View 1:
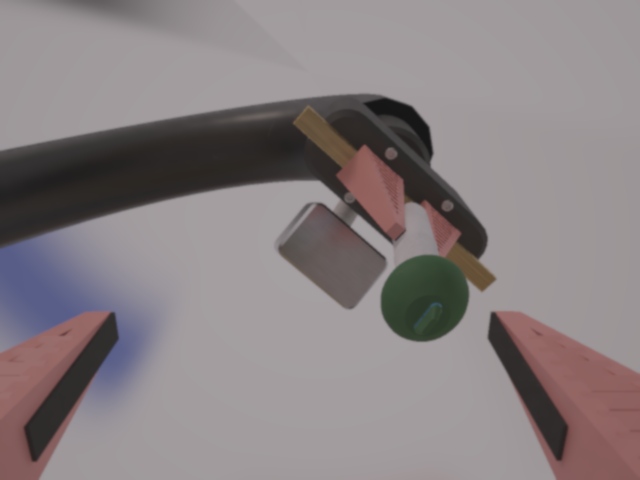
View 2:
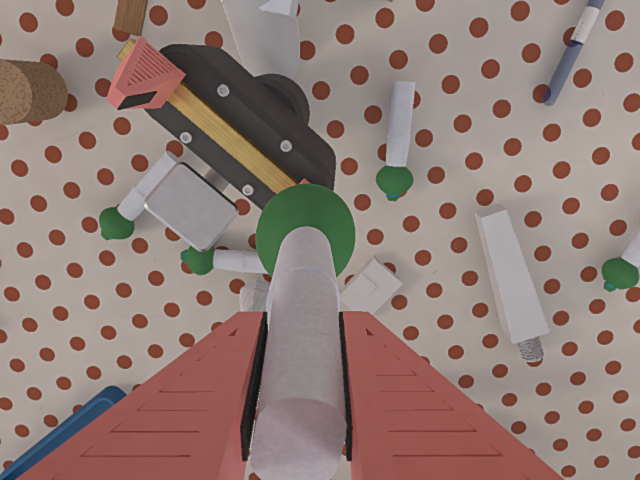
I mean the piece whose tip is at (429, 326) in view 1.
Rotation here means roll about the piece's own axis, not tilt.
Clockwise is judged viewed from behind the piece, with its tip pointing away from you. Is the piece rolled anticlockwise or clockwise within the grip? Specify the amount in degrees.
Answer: Clockwise, 10°
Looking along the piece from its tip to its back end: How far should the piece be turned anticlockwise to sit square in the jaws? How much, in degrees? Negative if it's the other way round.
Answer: -10
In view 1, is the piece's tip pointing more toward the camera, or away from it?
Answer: Toward
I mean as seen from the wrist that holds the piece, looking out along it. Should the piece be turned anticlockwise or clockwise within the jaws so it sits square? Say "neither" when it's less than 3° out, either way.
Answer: Anticlockwise
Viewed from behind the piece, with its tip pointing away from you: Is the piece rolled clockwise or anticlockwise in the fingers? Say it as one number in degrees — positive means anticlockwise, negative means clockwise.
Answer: -10
